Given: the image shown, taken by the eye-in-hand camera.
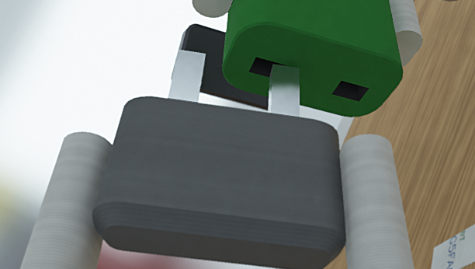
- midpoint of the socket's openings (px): (309, 80)
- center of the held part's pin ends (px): (238, 63)
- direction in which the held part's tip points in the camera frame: [0.04, -0.75, 0.66]
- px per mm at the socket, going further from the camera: 2.8
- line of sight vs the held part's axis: 43 degrees
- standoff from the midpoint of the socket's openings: 1 mm
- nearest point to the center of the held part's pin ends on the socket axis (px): (309, 81)
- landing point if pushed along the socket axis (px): (238, 62)
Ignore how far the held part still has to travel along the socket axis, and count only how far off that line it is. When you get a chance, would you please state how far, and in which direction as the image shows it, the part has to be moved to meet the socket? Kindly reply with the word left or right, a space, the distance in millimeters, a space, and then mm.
right 17 mm
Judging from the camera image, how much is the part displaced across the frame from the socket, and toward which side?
17 mm toward the left
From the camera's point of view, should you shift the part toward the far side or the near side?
The far side
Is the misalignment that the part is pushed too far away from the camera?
No
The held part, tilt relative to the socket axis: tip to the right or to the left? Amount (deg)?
right, 1 degree
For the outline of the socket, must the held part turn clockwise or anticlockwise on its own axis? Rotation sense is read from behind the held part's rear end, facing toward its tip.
clockwise
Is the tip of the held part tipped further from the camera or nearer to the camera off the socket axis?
further
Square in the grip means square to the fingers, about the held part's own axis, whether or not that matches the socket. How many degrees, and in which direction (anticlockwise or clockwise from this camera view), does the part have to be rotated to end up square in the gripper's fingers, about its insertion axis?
10°, anticlockwise
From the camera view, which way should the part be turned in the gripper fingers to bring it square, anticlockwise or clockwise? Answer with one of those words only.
anticlockwise
